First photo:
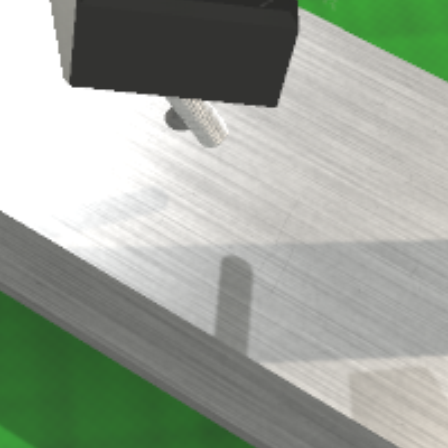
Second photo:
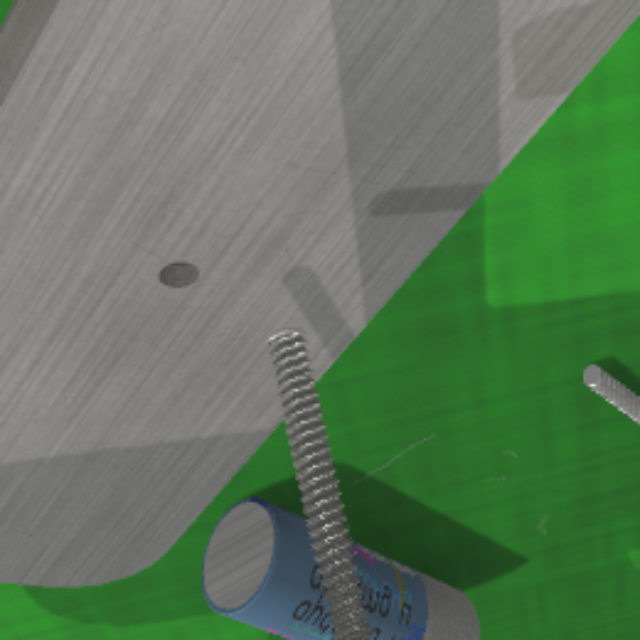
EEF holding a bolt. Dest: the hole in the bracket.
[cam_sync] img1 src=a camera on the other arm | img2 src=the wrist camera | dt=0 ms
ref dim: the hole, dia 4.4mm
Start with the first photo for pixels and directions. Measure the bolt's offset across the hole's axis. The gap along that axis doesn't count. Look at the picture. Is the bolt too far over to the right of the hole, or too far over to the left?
right
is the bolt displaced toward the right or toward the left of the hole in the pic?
toward the right
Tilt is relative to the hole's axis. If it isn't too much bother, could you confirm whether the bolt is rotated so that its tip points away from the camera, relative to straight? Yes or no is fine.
Yes
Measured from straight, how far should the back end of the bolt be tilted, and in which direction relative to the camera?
9°, away from the camera
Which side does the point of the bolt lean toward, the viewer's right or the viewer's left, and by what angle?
The viewer's right, 20°
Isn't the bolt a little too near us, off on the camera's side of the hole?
Yes
